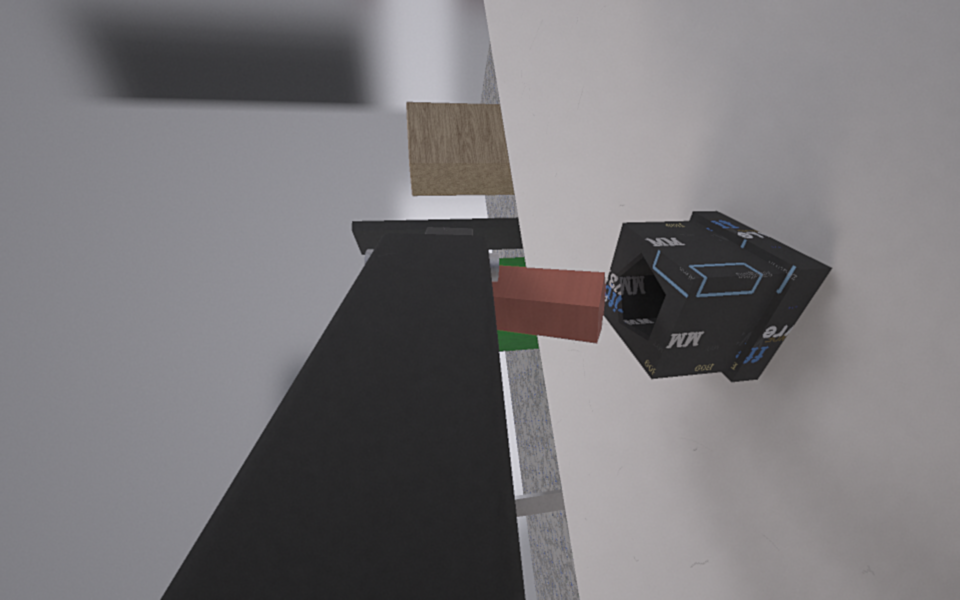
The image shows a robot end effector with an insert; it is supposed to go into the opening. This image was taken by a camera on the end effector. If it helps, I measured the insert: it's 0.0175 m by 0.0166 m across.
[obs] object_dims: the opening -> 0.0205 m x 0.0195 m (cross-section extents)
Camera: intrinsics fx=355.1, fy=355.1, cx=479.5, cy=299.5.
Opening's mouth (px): [636, 297]
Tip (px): [601, 308]
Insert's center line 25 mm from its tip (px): [507, 298]
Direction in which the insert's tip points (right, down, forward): [0.91, 0.10, -0.39]
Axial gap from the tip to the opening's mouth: 12 mm
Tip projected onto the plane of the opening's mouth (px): [644, 305]
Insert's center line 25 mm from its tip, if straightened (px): [504, 314]
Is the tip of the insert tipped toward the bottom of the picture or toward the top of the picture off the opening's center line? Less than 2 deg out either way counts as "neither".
Down
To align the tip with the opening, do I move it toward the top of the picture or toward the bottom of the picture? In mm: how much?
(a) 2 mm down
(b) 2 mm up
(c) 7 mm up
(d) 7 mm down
b
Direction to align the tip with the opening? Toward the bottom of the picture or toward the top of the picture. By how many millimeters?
Up, 2 mm
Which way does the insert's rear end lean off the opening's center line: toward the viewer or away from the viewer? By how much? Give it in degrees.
Away, 32 deg
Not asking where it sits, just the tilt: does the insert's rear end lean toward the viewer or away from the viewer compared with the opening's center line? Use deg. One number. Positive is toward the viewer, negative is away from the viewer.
-32
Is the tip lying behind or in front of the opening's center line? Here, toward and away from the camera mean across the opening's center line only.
In front
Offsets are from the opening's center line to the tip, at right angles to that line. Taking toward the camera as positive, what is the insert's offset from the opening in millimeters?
3 mm
